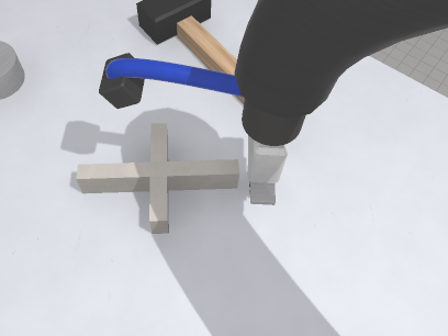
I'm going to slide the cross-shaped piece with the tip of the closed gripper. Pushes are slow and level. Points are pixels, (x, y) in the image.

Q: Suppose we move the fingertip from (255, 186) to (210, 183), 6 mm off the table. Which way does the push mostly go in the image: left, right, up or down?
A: left

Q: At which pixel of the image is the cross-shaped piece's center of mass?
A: (159, 176)

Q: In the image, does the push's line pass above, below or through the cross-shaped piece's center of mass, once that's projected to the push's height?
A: Through it

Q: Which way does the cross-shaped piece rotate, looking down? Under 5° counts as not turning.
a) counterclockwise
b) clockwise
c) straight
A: c
